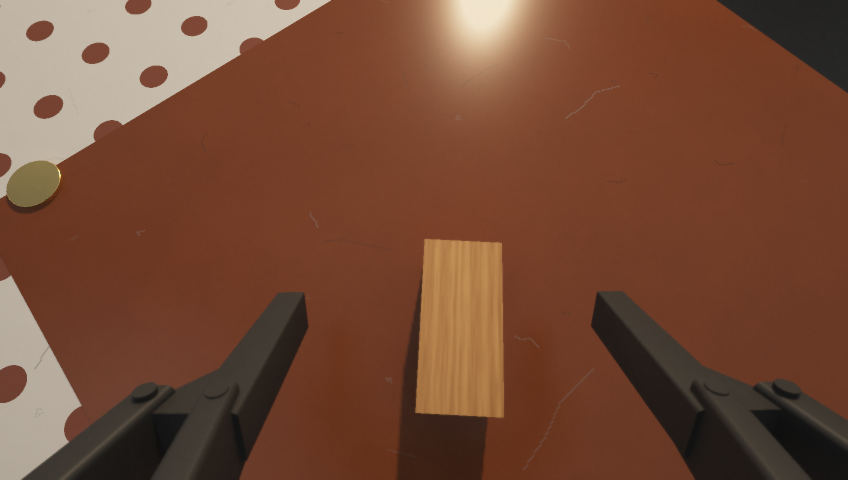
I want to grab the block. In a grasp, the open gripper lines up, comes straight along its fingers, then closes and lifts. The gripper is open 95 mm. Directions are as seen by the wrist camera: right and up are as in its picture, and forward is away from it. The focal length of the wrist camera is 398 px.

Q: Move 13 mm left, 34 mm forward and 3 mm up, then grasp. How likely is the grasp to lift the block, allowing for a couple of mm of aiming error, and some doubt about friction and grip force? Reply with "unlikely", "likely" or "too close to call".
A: likely

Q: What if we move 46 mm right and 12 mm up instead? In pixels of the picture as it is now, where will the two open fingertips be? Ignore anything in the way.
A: (445, 273) and (731, 272)

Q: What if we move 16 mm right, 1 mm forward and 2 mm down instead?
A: (356, 317) and (641, 316)

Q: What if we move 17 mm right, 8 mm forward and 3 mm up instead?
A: (362, 297) and (632, 296)

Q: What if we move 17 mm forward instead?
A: (320, 302) and (574, 301)

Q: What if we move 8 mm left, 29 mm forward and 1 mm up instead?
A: (307, 295) and (542, 294)
